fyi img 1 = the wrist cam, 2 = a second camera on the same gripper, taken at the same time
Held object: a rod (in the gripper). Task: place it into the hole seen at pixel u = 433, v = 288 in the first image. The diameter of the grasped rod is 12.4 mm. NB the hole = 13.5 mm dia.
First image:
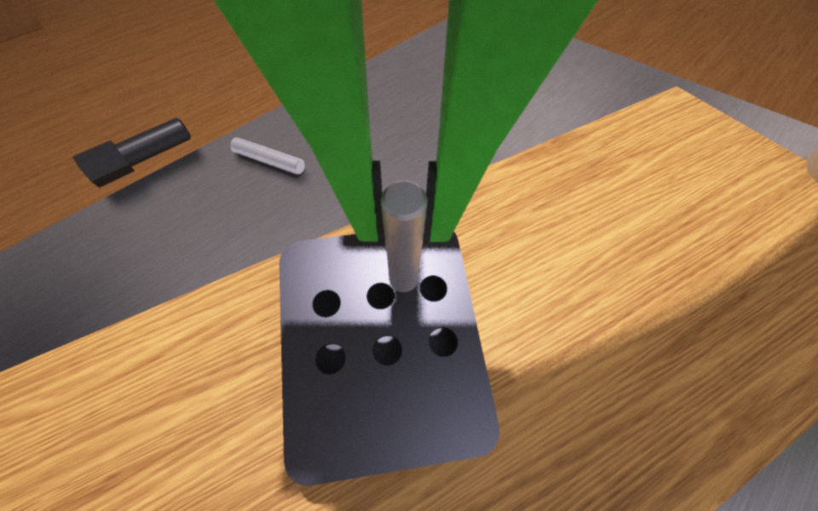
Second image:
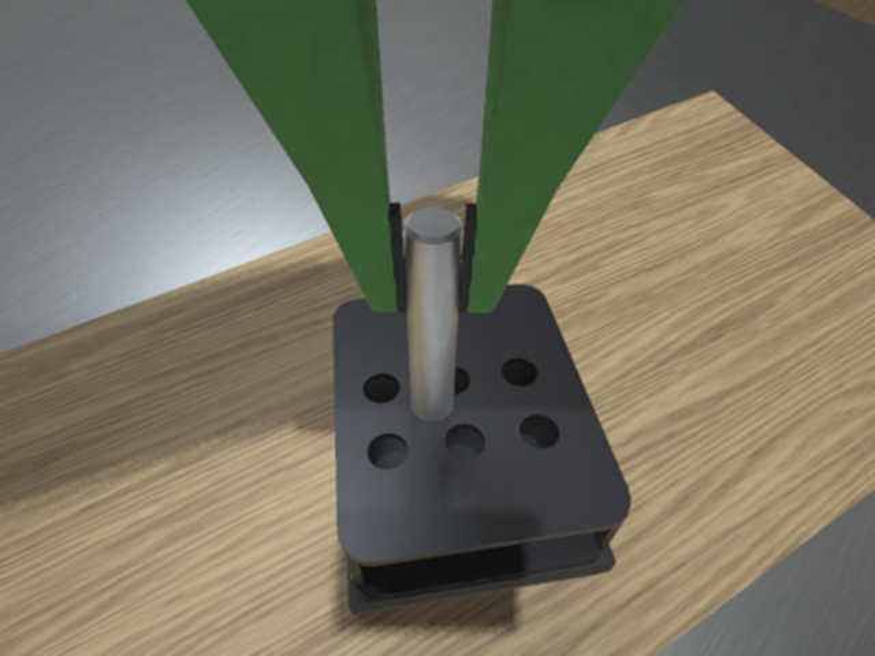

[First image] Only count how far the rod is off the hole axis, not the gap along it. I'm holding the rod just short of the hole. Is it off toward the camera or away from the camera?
It's off toward the camera.
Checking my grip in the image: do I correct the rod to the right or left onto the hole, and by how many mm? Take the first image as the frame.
Right, 13.9 mm
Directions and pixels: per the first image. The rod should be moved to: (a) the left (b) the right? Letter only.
b
